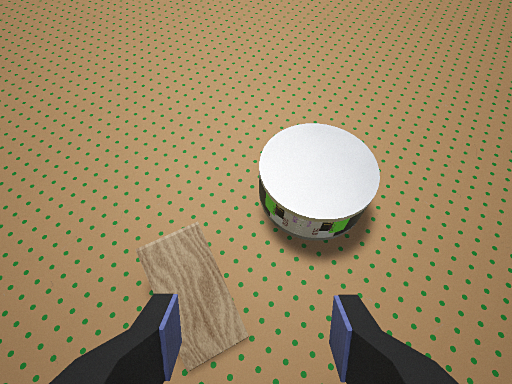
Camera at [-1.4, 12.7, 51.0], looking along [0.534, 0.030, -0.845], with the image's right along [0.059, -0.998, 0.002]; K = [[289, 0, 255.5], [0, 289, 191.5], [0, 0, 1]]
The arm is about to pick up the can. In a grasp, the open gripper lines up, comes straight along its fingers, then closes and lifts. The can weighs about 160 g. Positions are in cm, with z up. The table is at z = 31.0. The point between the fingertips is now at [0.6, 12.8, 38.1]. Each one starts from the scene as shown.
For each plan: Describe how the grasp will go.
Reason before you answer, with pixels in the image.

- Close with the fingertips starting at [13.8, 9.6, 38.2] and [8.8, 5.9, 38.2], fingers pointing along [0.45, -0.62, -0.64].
Open fingertips: [317, 101] and [387, 166]
Their height above the table: 7.2 cm
Way in: clear.
Between the pads: nothing. They close 3.7 cm to the side of it.
Answer: The fingers miss it, and close on air.

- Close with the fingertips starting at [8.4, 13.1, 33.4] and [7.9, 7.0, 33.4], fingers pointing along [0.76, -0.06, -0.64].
Open fingertips: [256, 208] and [347, 220]
Their height above the table: 2.4 cm
Way in: a finger hits the can at [352, 213].
Answer: A finger hits the can on the way in.
